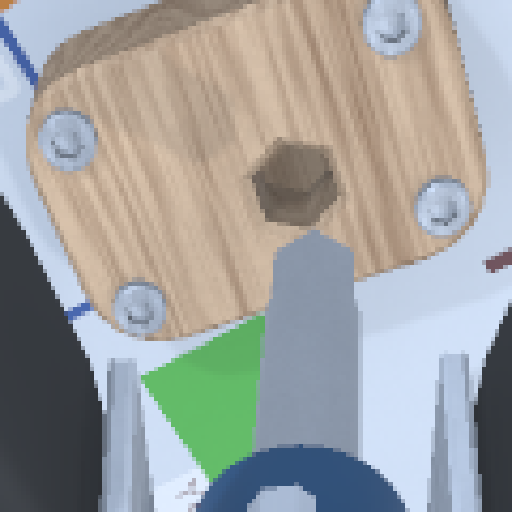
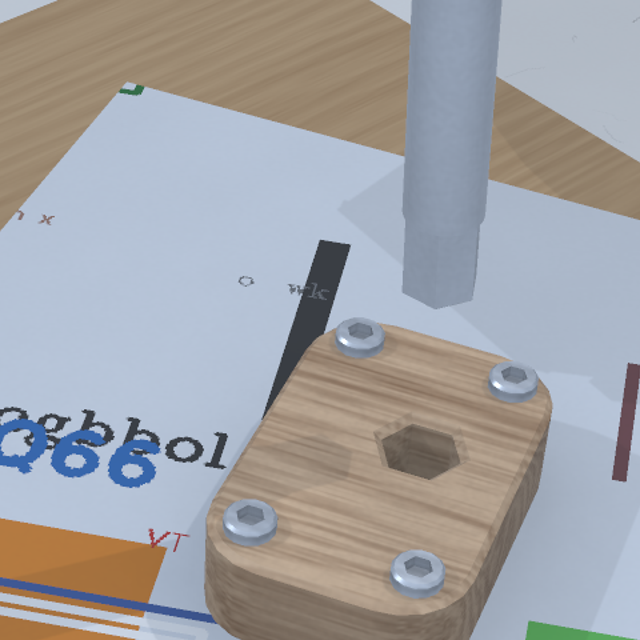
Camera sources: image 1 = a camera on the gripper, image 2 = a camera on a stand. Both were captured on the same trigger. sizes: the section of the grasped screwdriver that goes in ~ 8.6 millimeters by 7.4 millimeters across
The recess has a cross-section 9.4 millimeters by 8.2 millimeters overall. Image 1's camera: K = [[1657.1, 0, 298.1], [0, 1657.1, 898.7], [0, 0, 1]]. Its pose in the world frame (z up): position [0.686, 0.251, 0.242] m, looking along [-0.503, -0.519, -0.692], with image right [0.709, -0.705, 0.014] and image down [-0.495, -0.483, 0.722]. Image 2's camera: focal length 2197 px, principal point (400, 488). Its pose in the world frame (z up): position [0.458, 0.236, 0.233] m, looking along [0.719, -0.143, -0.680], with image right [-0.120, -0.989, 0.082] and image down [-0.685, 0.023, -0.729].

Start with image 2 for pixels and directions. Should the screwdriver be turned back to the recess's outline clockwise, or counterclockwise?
counterclockwise
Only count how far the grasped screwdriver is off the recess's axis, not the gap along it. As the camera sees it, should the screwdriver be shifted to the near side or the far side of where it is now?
the near side
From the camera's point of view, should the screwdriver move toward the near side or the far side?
Toward the near side.
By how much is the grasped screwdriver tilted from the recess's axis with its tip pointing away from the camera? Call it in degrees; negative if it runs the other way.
1
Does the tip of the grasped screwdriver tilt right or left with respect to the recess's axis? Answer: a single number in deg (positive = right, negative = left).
3
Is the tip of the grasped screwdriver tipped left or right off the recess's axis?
right
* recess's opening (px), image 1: (295, 190)
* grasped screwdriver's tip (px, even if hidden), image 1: (314, 271)
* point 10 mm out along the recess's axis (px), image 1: (296, 233)
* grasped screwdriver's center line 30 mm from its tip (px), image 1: (307, 432)
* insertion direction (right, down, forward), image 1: [-0.01, -0.72, 0.69]
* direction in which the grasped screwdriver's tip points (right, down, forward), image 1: [0.03, -0.70, 0.71]
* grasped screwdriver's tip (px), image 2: (439, 287)
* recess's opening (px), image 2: (421, 445)
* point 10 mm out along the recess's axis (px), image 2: (429, 376)
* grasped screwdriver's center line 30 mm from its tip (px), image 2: (454, 43)
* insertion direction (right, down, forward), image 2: [-0.08, 0.73, 0.68]
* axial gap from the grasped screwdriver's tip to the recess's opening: 21 mm
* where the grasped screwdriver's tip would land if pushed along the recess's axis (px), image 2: (421, 433)
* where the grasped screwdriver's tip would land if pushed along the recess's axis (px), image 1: (310, 179)
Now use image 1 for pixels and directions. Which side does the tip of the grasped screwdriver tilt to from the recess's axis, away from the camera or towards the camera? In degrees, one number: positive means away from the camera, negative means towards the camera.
2
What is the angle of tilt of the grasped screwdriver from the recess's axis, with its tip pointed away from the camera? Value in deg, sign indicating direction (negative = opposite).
2
